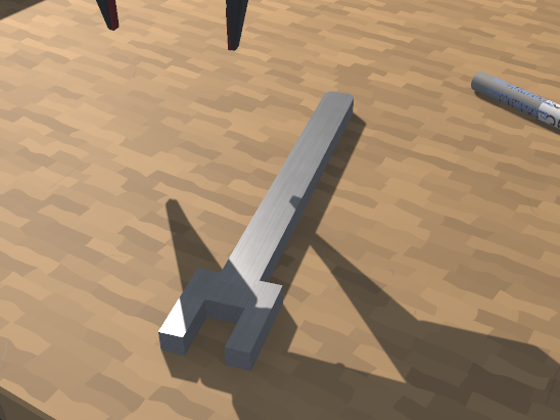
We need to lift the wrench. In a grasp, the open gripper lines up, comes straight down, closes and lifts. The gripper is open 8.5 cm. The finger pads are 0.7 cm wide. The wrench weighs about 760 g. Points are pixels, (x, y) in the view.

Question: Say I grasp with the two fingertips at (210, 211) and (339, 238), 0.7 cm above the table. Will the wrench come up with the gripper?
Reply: Yes.
